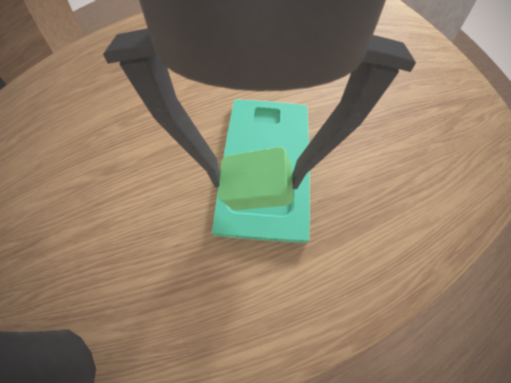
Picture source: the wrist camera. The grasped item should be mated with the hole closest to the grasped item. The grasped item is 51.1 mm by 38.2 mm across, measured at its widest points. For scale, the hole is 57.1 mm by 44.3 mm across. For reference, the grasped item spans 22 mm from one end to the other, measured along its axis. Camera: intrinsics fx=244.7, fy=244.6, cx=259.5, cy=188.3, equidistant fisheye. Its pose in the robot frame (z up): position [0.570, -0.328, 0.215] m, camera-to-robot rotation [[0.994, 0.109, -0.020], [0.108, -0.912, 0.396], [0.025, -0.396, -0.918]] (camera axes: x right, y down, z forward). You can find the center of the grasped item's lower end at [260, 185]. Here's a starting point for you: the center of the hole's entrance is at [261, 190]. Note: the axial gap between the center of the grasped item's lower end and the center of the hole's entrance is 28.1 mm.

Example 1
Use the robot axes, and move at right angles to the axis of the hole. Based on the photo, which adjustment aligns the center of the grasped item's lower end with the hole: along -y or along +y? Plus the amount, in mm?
8.2 mm +y

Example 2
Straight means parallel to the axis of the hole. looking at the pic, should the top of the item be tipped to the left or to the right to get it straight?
right

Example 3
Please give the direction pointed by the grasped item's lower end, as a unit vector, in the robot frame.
[0.34, 0.02, -0.94]

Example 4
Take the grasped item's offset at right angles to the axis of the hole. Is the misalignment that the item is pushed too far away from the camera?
No

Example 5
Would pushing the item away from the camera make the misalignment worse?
No

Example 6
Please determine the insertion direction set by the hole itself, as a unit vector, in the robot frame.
[0.00, 0.00, -1.00]

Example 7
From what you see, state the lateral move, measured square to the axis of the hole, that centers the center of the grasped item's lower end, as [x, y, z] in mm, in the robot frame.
[0.2, 8.2, 0.0]

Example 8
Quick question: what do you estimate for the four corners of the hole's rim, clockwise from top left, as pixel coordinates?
[232, 166], [292, 171], [291, 215], [226, 210]

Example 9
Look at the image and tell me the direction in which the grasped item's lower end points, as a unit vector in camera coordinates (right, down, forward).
[0.32, 0.39, 0.86]

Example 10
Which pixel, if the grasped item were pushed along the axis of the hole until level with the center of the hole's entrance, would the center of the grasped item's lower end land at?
[260, 198]

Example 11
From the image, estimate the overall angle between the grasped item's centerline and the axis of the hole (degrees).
20
